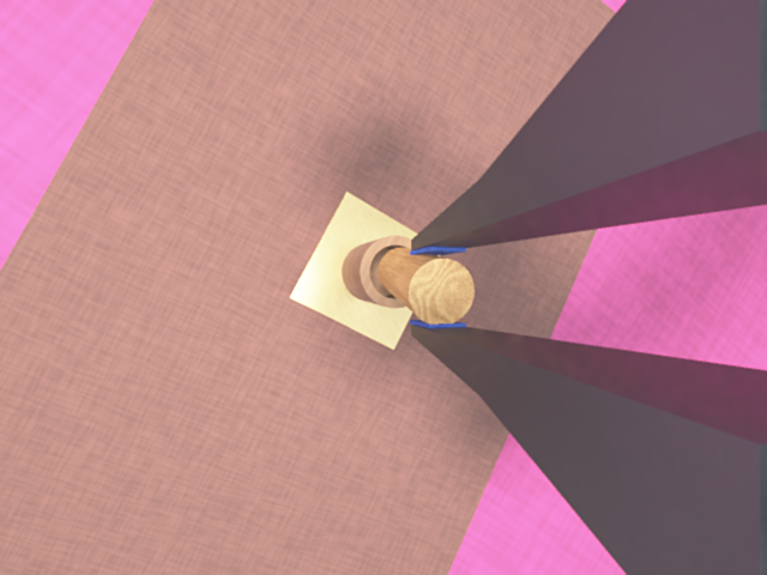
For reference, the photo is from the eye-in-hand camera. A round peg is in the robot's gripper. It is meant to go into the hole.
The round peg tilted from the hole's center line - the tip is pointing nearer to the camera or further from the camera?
further

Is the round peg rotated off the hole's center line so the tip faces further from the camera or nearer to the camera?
further

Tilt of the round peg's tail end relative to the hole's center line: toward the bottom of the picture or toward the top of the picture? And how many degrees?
7° down
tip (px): (401,271)
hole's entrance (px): (395,271)
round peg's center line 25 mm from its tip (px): (416,279)
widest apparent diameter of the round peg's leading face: 47 px
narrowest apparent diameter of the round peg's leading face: 46 px
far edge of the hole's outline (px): (421,271)
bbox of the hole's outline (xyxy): [369, 245, 421, 298]
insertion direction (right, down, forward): [-0.27, -0.03, 0.96]
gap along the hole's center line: 7.8 mm
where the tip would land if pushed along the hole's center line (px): (396,271)
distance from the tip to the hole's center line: 0.3 mm
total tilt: 9°
